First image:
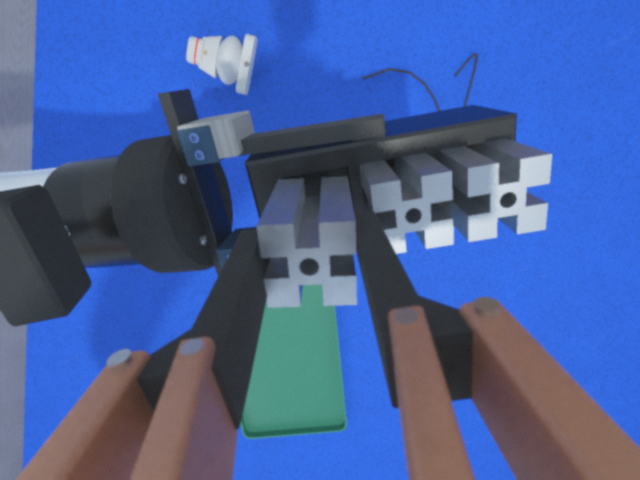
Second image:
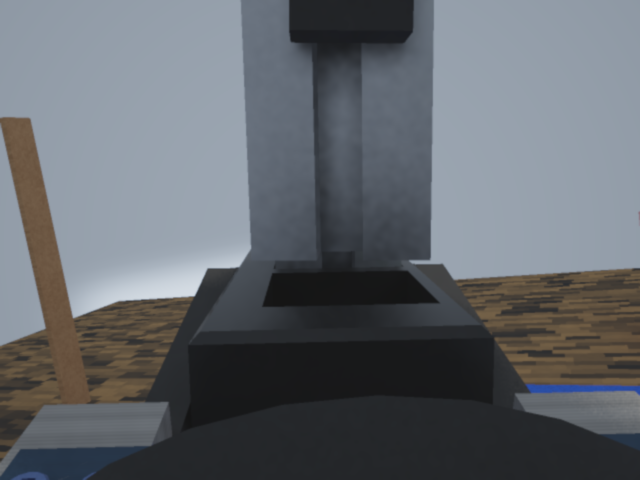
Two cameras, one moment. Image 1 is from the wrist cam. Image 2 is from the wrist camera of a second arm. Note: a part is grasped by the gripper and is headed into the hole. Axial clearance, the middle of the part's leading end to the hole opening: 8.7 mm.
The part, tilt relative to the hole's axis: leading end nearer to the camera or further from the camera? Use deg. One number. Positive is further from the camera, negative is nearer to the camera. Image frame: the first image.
0
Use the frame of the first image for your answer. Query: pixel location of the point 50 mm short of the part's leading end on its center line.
[309, 263]
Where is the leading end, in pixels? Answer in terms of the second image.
[343, 244]
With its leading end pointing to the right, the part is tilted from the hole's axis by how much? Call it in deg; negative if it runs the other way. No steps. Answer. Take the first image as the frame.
2
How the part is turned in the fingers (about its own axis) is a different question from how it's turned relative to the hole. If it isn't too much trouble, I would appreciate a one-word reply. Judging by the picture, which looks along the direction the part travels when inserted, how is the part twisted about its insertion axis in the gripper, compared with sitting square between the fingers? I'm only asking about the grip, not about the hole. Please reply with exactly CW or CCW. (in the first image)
CW
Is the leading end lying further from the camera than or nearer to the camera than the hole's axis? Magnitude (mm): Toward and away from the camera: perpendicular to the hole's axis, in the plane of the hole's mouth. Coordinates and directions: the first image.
0 mm
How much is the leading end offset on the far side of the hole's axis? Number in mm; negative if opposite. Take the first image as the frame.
0
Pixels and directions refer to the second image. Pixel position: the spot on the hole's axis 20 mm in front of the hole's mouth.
[343, 186]
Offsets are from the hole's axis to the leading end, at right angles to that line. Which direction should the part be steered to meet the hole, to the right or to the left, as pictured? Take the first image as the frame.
It should be steered to the right.
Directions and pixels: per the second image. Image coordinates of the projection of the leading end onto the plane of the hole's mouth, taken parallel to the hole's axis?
[344, 289]
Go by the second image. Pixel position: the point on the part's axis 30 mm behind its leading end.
[341, 85]
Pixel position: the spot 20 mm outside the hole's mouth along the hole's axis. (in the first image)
[321, 219]
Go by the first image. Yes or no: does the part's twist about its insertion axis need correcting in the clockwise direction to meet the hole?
No
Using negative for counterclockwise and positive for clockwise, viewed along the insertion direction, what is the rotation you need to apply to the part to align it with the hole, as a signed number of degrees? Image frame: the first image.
-7°
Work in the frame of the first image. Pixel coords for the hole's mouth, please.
[320, 204]
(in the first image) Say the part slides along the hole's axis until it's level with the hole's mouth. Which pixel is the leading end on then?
[314, 204]
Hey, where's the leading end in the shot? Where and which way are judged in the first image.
[314, 210]
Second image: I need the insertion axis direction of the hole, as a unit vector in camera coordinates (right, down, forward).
[0.02, 0.99, 0.13]
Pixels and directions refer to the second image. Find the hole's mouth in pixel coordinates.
[344, 286]
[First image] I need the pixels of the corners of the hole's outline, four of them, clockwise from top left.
[281, 178], [348, 166], [357, 228], [294, 238]
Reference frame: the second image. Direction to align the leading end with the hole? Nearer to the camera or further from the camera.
Further
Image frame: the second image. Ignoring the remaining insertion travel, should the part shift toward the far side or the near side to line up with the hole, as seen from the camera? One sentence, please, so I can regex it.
It should shift toward the far side.
